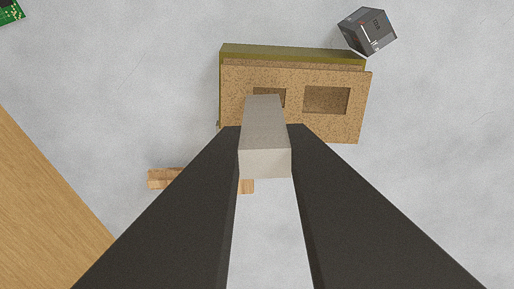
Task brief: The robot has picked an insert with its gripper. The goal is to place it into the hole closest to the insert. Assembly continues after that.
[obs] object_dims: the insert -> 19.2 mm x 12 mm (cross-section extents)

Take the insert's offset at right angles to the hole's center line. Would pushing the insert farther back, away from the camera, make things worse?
Yes
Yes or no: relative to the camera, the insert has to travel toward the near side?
Yes
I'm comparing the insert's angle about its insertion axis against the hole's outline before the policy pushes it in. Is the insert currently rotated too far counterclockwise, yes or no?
Yes.
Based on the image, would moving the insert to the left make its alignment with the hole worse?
Yes
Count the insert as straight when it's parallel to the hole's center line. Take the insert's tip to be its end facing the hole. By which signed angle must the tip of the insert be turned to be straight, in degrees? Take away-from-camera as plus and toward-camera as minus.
-3.0°
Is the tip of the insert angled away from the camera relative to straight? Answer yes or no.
yes
